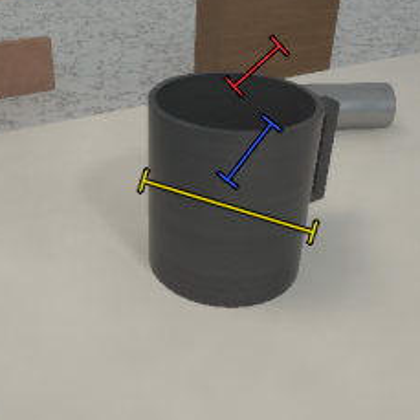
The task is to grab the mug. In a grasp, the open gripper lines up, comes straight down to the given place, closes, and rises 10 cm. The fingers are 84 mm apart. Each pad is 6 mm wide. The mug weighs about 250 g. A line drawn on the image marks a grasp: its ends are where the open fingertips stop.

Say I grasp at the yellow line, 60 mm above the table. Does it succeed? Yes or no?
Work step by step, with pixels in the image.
Open fingertips: (143, 180) and (313, 232)
Way in: clear.
The fingers overlap it by 35 mm from their tips.
They only catch its edge, so the first finger pushes it aside.
Answer: No
